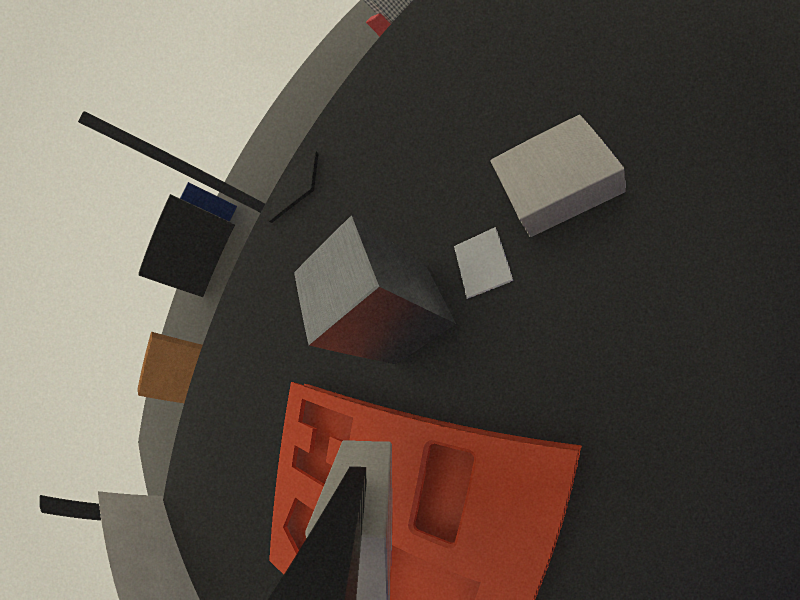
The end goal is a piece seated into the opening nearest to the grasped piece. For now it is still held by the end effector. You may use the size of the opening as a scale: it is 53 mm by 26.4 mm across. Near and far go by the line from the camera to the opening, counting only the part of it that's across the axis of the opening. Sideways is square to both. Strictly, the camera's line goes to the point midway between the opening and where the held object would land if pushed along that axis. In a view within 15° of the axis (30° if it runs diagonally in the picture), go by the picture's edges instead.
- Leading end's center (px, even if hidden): [368, 485]
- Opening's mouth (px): [440, 495]
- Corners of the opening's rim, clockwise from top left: [427, 442], [473, 454], [452, 546], [410, 529]
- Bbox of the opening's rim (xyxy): [410, 442, 473, 546]
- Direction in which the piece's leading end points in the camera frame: [0.00, 0.00, 1.00]
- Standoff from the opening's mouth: 30.7 mm
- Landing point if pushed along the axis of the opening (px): [405, 476]
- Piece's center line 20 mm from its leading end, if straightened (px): [337, 491]
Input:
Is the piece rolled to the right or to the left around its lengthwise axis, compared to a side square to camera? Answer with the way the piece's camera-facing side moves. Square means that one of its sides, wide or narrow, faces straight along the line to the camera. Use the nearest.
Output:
Left
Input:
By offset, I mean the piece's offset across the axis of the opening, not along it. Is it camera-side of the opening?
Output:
No.
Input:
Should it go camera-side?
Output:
Yes.
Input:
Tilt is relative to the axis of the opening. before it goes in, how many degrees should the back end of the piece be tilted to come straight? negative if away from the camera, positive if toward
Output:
-26°
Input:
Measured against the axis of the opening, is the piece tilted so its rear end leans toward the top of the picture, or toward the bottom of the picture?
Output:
Down
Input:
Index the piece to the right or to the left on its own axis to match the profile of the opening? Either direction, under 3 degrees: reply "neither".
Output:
Right
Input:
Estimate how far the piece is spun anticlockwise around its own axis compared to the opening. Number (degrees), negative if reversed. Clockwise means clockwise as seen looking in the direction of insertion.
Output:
6
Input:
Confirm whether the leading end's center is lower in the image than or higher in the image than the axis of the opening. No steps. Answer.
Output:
Higher
